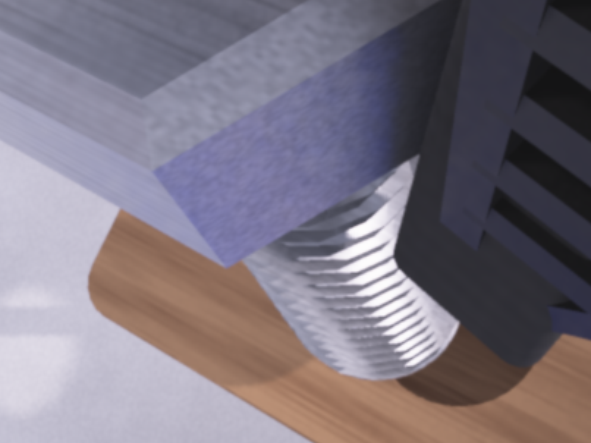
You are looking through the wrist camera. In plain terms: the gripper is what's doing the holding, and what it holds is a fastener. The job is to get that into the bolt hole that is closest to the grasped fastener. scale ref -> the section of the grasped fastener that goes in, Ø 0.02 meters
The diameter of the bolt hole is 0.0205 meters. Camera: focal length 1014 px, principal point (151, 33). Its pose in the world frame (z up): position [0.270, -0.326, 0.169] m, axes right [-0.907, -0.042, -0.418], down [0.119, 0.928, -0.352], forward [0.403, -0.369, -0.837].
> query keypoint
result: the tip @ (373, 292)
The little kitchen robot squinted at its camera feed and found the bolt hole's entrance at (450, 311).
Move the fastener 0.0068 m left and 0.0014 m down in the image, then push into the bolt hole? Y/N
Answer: No. That move goes the wrong way. Tilt the fastener's back end 7 degrees left and 9 degrees down in the image, pivoting on its tip. Shift the fastener 0.0068 m right and 0.0014 m down in the image. Then guide it straight in.

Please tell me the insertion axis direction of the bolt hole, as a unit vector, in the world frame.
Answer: [0.00, 0.00, -1.00]

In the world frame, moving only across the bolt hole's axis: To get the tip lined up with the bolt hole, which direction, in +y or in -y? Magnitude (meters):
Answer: +y, 0.0011 m
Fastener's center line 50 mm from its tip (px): (283, 82)
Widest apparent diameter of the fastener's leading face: 166 px
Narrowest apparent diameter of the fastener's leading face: 160 px
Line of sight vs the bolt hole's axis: 11 degrees
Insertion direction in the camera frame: [0.42, 0.35, 0.84]
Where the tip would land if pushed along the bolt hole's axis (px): (389, 301)
